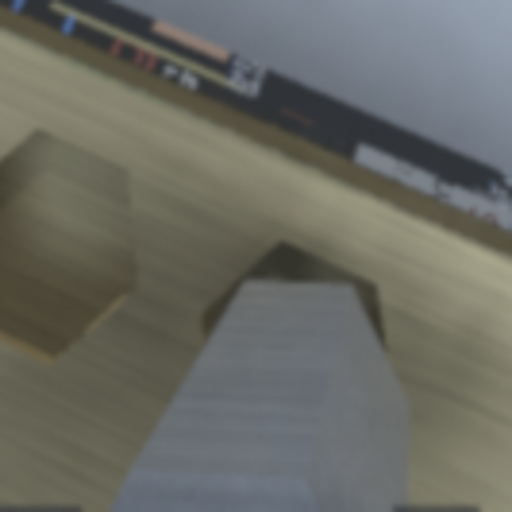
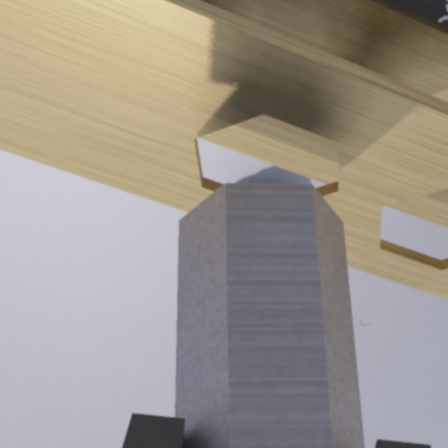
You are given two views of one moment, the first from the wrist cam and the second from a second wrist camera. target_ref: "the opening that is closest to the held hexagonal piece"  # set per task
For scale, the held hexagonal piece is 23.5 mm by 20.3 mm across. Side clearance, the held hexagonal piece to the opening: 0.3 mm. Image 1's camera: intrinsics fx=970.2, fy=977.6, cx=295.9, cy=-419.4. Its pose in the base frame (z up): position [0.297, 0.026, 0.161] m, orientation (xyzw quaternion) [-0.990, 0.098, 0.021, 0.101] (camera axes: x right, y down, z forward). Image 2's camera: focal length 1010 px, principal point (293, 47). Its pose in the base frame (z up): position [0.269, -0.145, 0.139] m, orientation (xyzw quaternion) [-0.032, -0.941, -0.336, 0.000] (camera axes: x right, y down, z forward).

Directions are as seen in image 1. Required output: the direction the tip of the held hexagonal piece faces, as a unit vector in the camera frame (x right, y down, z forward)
[0.12, 0.38, 0.92]
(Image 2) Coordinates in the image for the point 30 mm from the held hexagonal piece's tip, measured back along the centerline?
(270, 437)
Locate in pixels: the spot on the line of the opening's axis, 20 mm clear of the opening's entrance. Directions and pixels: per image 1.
(295, 449)
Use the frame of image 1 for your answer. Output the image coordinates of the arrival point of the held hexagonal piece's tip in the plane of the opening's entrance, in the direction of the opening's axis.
(297, 361)
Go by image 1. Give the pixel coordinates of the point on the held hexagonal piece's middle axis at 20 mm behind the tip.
(270, 489)
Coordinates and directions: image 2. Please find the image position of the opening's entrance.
(268, 165)
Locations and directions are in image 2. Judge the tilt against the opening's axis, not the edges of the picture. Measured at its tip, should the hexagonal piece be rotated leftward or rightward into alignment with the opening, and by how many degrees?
Rightward, 6.5°
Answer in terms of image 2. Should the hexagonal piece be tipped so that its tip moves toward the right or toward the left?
Its tip should move toward the right.
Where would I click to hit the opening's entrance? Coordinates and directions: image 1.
(296, 362)
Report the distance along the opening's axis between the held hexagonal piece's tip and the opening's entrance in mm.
9.6 mm
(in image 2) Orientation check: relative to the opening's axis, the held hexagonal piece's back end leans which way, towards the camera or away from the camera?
Away
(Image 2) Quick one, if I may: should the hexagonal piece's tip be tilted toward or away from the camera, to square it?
Away
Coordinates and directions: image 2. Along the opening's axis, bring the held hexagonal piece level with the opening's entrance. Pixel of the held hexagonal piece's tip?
(266, 165)
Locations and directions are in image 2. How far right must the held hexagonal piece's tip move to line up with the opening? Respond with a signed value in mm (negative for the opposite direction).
0.2
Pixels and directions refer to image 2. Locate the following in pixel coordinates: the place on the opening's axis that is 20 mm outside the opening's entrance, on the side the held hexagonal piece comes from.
(257, 286)
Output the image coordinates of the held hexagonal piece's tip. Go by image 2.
(261, 221)
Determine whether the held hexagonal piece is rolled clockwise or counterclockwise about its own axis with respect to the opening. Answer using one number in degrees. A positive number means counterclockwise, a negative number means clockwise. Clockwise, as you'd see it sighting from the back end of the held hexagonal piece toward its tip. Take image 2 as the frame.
21.3
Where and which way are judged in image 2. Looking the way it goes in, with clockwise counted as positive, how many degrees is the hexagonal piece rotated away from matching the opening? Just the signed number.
-21.3
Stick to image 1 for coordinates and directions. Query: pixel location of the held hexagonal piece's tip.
(297, 399)
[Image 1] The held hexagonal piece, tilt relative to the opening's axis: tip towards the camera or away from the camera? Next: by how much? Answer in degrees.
Away, 2.7 degrees
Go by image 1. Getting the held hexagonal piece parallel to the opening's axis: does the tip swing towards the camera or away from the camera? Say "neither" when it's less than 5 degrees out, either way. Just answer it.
neither
